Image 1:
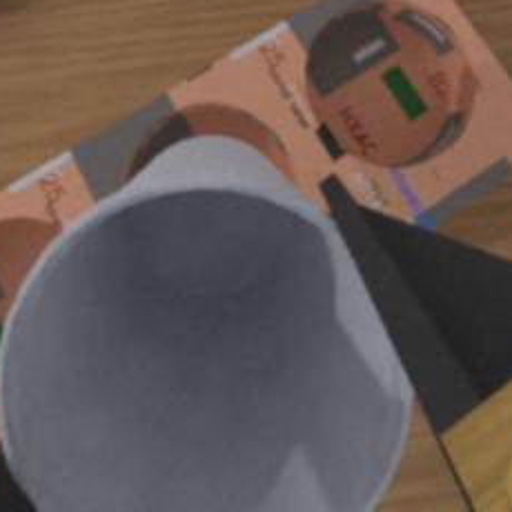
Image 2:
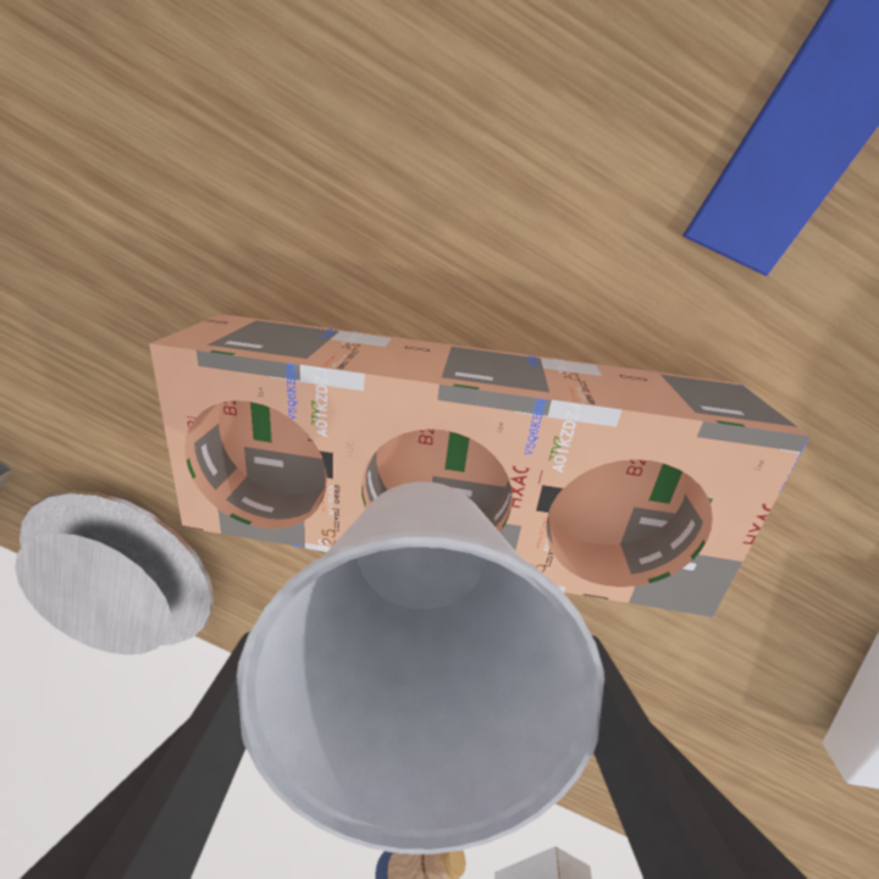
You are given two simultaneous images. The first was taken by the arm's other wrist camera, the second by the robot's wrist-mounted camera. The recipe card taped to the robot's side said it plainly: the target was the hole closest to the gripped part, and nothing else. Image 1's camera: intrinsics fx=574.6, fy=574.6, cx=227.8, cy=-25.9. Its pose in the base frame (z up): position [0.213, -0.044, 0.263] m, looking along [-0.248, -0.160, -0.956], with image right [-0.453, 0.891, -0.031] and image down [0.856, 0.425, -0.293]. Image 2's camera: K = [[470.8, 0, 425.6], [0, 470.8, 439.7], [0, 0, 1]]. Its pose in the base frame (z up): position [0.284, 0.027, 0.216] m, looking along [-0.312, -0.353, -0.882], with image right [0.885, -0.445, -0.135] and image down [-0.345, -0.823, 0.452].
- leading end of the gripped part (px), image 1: [211, 216]
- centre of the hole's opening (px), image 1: [209, 192]
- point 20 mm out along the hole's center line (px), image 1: [205, 197]
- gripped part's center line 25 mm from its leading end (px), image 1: [209, 267]
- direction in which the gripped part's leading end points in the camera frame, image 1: [-0.01, 0.01, 1.00]
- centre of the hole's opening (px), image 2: [435, 497]
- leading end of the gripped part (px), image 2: [422, 548]
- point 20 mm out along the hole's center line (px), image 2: [427, 534]
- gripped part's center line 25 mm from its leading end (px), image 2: [421, 596]
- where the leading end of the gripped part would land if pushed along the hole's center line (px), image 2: [435, 487]
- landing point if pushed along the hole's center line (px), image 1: [217, 204]
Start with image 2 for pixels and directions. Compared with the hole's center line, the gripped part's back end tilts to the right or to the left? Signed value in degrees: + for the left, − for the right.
-5
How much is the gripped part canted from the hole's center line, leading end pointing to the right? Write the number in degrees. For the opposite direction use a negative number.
-5
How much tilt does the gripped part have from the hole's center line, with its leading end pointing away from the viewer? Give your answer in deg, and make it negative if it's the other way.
+16
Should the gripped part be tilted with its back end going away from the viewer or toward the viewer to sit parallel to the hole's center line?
away
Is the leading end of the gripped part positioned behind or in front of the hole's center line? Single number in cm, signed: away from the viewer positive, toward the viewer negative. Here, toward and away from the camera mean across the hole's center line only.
-0.41
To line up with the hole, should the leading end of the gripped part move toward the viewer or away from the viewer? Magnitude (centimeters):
0.41 cm away
